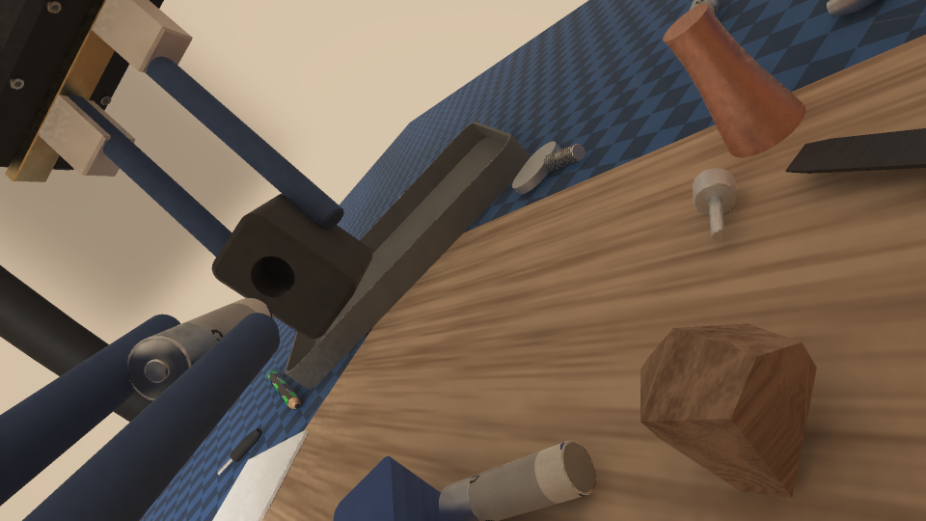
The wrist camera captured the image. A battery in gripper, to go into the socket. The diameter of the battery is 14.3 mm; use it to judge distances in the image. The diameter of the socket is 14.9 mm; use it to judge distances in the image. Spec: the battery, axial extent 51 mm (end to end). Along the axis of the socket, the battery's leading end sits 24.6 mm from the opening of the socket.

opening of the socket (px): (272, 277)
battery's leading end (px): (250, 321)
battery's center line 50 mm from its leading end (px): (158, 369)
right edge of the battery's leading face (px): (274, 321)
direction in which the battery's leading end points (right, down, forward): [0.01, -0.10, 1.00]
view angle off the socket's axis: 27°
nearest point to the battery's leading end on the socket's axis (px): (245, 304)
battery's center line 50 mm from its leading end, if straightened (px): (165, 416)
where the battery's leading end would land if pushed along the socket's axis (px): (277, 291)
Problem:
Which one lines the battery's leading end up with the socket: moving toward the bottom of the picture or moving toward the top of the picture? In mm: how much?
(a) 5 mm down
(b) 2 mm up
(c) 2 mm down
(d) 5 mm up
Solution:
d
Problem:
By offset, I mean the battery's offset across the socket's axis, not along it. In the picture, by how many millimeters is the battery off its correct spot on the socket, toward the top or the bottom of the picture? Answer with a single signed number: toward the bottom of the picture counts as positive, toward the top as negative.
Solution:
+5 mm
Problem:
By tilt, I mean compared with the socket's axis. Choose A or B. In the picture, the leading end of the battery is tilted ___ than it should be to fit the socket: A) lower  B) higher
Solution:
A
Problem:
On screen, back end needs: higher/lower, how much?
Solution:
Lower, 12°
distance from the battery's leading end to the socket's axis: 5 mm
